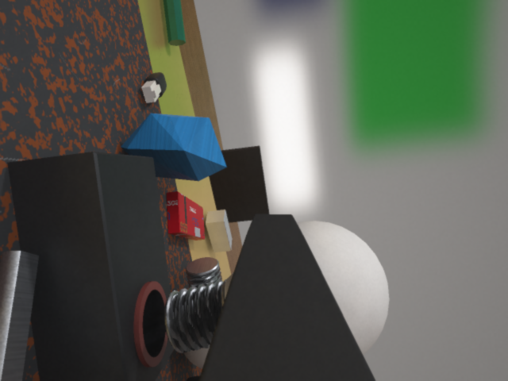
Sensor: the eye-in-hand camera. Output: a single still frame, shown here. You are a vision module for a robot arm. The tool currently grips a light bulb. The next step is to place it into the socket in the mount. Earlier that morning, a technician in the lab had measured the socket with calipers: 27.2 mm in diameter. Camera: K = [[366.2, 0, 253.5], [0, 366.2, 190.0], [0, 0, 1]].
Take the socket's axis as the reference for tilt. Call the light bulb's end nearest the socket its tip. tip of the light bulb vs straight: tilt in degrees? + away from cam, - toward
+7°
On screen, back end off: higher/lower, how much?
Higher, 7°
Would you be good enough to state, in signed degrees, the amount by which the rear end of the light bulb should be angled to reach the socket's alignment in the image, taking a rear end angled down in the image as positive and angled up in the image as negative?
+7°
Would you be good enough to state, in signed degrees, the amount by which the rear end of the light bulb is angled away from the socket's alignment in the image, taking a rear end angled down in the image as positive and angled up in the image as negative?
-7°
